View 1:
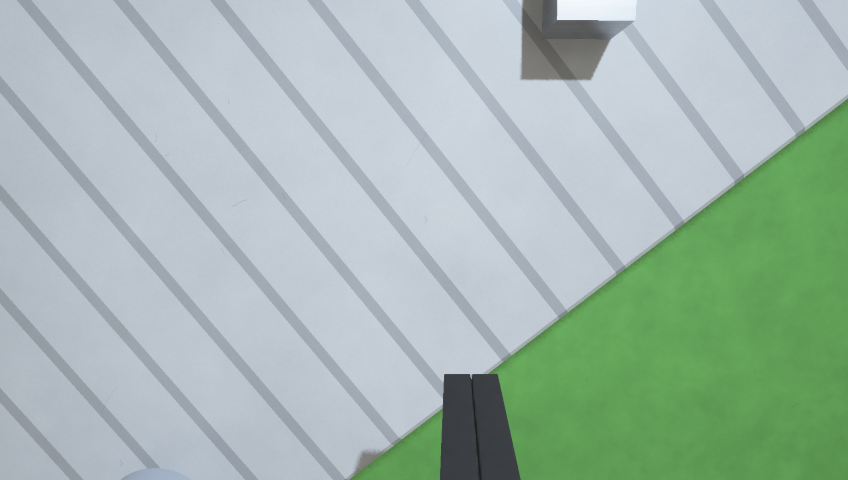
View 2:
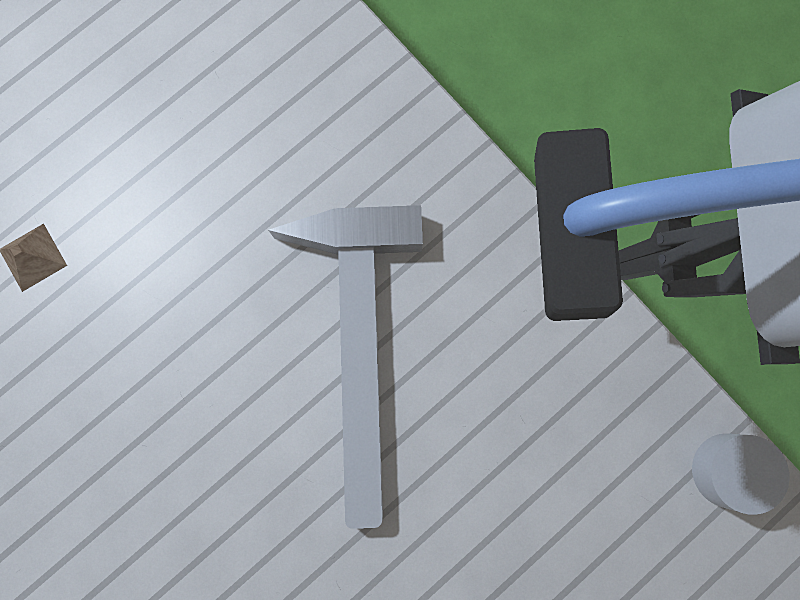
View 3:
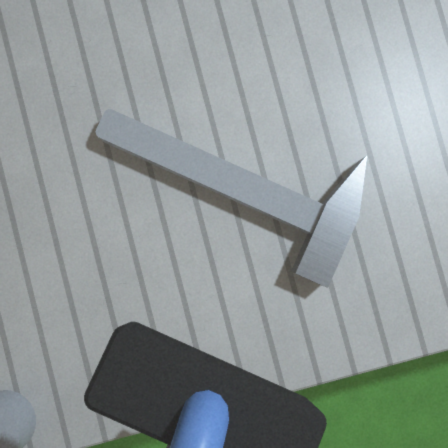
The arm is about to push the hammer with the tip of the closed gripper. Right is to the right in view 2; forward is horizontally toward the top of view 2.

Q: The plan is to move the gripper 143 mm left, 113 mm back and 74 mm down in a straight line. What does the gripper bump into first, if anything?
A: The hammer
